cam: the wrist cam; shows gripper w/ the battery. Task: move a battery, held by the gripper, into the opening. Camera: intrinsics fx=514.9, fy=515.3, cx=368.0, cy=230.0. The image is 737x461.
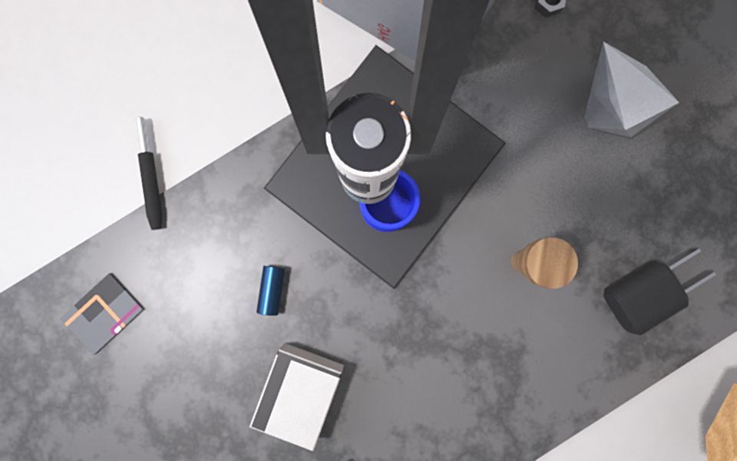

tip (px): (368, 176)
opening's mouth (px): (389, 198)
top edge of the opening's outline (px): (389, 173)
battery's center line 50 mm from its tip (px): (368, 150)
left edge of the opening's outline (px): (364, 198)
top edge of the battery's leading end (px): (368, 149)
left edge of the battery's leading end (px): (341, 176)
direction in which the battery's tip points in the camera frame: [0.00, 0.04, 1.00]
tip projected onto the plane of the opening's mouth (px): (368, 183)
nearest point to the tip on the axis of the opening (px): (391, 193)
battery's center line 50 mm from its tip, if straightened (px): (368, 150)
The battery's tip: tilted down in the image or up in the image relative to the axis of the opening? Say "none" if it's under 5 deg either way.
none
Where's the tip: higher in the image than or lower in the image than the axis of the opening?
higher
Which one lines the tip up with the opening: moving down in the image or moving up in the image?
down
